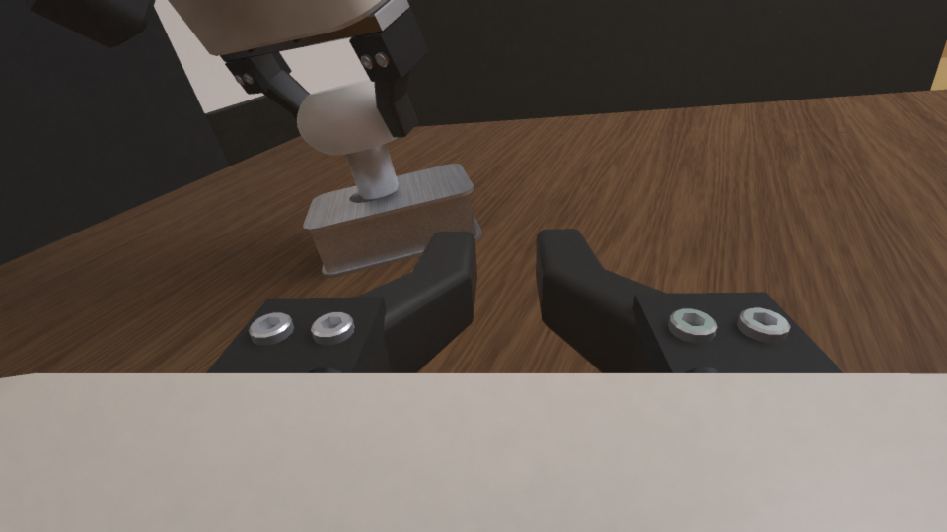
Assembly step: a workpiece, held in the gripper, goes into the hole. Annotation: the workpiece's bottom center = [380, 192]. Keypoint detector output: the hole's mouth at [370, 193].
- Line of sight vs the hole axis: 72°

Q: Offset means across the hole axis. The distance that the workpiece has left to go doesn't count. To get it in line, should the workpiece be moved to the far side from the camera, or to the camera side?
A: To the far side from the camera, 5 mm.

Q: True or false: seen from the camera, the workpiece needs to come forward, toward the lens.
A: False

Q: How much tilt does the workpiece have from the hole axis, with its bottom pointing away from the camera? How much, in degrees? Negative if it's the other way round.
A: -4
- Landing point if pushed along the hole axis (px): [380, 194]
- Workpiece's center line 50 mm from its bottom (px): [348, 94]

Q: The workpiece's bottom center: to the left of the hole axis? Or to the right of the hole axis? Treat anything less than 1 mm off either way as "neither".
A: Right

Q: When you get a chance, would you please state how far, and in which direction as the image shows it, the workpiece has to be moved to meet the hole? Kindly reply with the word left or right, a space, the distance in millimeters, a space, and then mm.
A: left 5 mm
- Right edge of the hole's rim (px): [390, 188]
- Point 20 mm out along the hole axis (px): [359, 157]

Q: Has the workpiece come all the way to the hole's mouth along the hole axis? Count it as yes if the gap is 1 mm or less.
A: Yes
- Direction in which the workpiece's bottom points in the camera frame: [0.21, 0.87, 0.44]
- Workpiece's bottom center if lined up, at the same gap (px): [370, 192]
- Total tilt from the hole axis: 4°
